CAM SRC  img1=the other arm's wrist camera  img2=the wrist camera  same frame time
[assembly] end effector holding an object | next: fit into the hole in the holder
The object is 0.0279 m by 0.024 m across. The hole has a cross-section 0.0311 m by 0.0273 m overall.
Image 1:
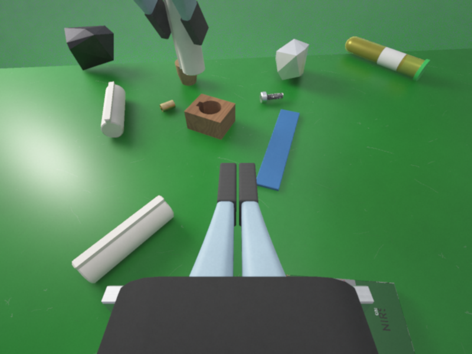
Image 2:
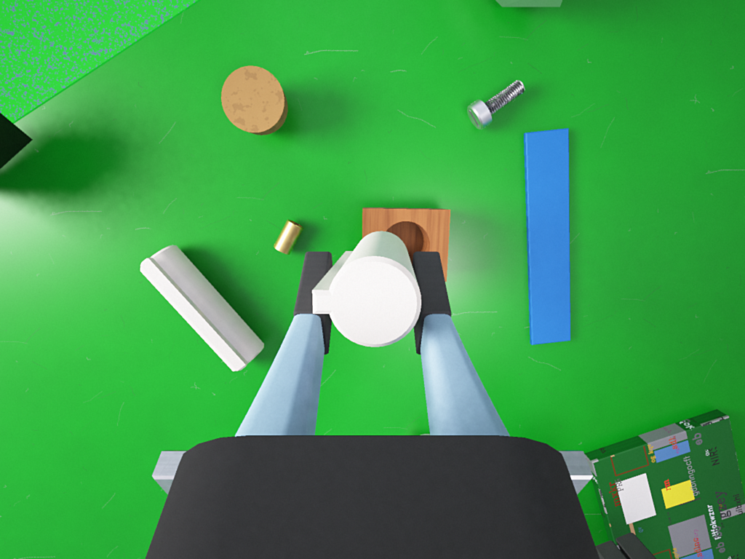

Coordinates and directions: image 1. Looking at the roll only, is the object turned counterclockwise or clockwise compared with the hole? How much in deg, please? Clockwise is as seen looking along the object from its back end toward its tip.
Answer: 1° counterclockwise
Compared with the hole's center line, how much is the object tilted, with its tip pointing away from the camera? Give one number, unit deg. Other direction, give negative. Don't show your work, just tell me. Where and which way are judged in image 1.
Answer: -2
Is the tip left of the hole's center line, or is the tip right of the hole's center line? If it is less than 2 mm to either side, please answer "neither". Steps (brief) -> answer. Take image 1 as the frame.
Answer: Tip at (194,70), hole at (210,107)
Gap along the axis ≈ 42.5 mm
Pushed straight in, it lands at (198,104)
Its miss has a component of 11.1 px left
Scale that way ≈ 0.83 px/mm
Offset = 11.1 / 0.83 = 13.4 mm
So: Left
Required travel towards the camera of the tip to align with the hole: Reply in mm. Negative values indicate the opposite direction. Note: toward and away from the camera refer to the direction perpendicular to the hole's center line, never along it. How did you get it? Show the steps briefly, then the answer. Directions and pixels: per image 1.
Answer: Tip at (194,70), hole at (210,107)
Gap along the axis ≈ 42.5 mm
Pushed straight in, it lands at (198,104)
Its miss has a component of 4.1 px away from the camera
Scale that way ≈ 0.5 px/mm
Offset = 4.1 / 0.5 = 8.2 mm
So: 8.2
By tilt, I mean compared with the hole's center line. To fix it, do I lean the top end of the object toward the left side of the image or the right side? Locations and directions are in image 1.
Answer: Right side
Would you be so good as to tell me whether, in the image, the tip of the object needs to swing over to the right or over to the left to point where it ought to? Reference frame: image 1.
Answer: It needs to swing 4° over to the left.
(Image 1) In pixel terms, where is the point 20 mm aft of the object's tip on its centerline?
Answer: (190,51)
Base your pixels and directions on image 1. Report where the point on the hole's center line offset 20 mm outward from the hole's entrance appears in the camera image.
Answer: (208,92)
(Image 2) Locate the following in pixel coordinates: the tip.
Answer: (381,257)
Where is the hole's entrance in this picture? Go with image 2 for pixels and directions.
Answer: (405,245)
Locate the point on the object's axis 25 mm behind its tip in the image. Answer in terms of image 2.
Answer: (379,267)
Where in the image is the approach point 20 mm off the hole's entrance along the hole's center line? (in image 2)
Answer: (410,250)
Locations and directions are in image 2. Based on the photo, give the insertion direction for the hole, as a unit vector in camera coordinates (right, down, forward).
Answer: [-0.03, -0.20, 0.98]
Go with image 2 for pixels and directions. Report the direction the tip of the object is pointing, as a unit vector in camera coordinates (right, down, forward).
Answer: [0.04, -0.20, 0.98]
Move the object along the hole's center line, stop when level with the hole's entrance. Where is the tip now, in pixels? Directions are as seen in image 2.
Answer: (377,246)
